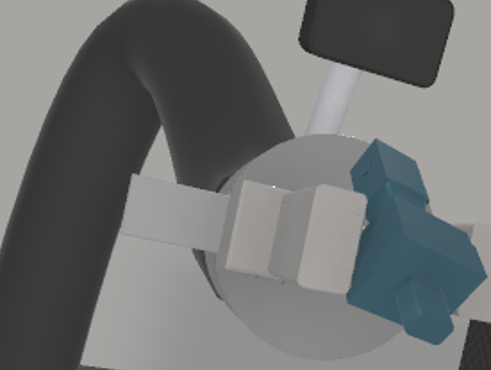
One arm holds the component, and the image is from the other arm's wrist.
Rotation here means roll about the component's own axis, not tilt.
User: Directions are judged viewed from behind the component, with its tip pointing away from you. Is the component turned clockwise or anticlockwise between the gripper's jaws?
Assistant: anticlockwise
